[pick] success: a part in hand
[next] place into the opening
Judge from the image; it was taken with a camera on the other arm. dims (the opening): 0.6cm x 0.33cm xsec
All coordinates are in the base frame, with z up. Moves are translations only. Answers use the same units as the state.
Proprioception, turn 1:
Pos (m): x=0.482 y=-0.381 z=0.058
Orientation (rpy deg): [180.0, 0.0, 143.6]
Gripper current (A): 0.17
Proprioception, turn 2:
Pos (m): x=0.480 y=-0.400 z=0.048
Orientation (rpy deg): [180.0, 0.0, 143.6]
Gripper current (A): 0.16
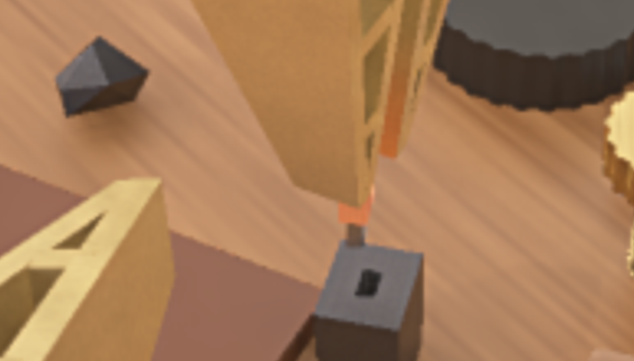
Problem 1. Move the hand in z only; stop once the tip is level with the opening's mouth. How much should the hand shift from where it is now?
x=0.000 y=0.000 z=-0.010
